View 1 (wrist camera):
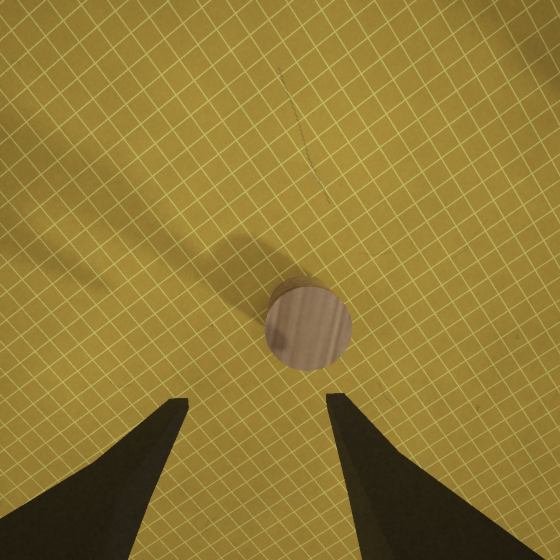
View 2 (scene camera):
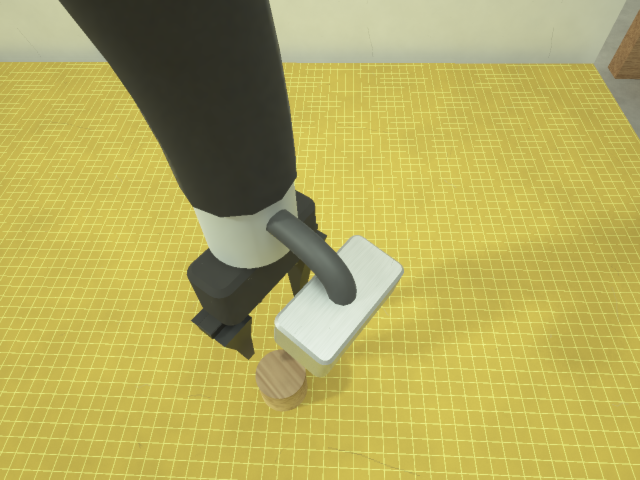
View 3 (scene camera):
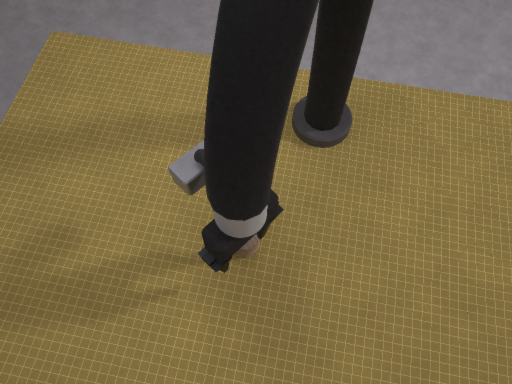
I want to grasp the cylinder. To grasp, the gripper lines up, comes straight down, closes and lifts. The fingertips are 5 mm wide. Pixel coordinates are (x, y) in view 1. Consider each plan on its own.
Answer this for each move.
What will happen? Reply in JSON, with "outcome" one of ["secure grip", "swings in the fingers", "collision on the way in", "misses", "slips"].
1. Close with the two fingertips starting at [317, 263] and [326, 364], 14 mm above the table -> {"outcome": "secure grip"}
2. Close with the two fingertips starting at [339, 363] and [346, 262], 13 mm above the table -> {"outcome": "slips"}
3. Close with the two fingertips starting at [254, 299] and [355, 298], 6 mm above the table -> {"outcome": "secure grip"}
